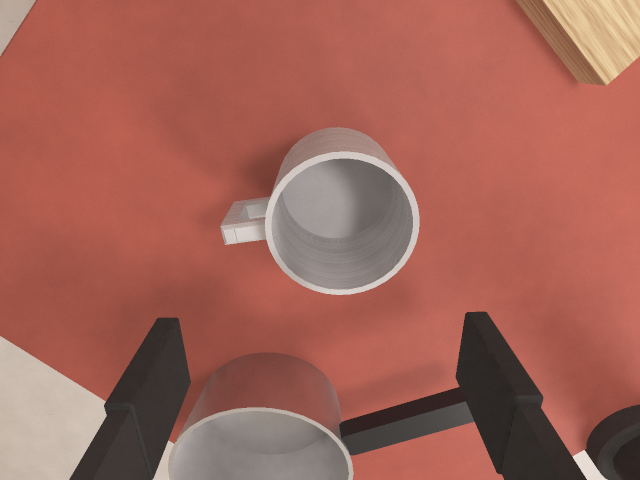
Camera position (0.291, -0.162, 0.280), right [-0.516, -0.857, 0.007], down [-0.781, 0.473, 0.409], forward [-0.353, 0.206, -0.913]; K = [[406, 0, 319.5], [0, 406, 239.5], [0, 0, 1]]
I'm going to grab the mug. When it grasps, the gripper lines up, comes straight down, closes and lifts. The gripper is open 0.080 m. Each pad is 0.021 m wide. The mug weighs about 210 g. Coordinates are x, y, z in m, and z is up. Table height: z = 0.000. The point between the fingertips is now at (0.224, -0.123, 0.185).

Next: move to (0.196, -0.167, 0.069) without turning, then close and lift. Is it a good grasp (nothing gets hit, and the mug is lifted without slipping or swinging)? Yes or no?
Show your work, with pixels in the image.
Open fingertips: (340, 214) and (484, 211)
Their height above the table: 0.069 m
Way in: clear.
The fingers overlap it by 0.009 m from their tips.
Width at the pads: 0.006 m
Once gripped, the pads press on it about 5° from head-on.
Weight: about 210 g
Center of mass: (329, 202), 0.045 m horizontally from the middle of where it's gripped
The pads can hold that.
Answer: Yes

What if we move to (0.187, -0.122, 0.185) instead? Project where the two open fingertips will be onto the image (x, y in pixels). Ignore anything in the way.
(254, 431) and (500, 426)

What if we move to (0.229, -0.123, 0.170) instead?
(189, 310) and (438, 305)

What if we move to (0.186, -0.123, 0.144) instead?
(272, 348) and (464, 345)

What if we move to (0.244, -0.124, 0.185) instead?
(141, 300) and (432, 295)
